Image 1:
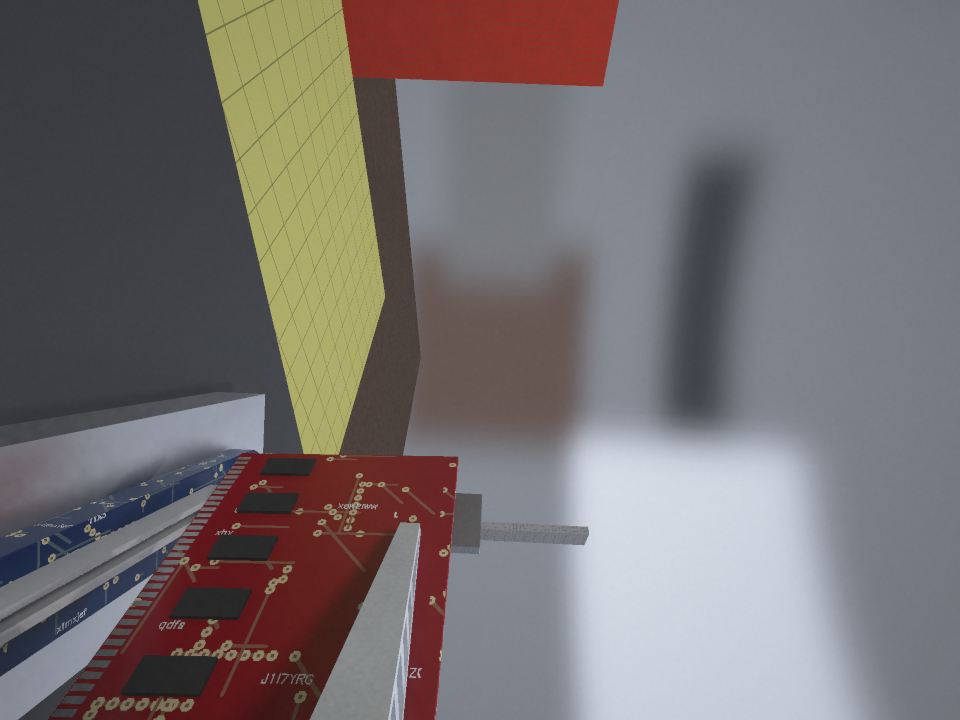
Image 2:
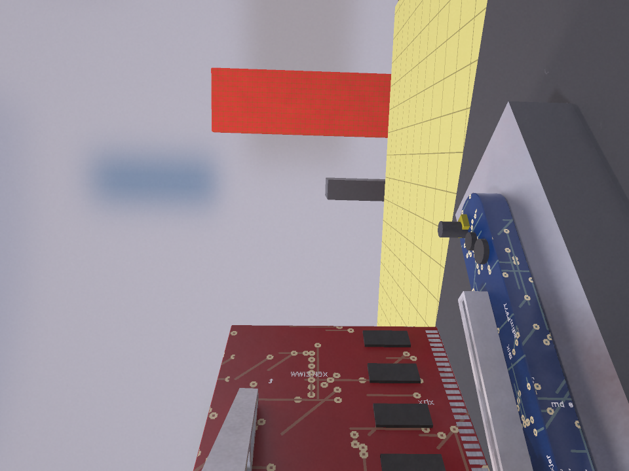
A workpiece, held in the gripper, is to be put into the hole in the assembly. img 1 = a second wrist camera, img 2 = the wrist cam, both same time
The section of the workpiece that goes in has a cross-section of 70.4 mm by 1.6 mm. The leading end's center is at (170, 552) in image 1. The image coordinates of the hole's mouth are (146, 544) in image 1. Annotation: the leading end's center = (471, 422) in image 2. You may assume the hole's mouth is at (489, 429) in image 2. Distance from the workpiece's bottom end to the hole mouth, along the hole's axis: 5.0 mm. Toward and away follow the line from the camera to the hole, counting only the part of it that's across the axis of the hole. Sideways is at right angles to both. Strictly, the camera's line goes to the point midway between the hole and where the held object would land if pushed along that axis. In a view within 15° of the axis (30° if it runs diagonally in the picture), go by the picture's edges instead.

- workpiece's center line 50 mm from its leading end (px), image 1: (387, 557)
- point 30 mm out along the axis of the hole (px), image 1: (277, 551)
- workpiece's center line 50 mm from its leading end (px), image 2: (265, 420)
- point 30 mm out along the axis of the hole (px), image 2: (367, 427)
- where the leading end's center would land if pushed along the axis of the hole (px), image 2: (491, 422)
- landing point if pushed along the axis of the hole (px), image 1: (149, 551)
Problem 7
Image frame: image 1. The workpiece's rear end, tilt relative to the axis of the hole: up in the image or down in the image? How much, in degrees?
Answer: up, 2°
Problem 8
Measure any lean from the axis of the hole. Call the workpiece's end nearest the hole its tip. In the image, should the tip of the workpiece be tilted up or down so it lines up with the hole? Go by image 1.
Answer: up
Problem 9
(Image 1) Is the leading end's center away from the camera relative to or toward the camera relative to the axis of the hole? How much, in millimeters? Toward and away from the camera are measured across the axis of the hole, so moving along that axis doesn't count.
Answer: away, 1.8 mm
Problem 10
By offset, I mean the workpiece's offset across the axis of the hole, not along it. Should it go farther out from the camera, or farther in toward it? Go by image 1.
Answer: Farther in toward the camera, 1.8 mm.
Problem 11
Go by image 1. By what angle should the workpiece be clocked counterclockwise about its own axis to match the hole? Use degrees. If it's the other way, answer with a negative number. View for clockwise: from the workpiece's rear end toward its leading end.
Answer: -26
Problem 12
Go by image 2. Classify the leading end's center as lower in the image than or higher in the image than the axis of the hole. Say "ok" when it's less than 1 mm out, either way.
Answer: higher
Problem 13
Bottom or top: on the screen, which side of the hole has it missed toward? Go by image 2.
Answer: top
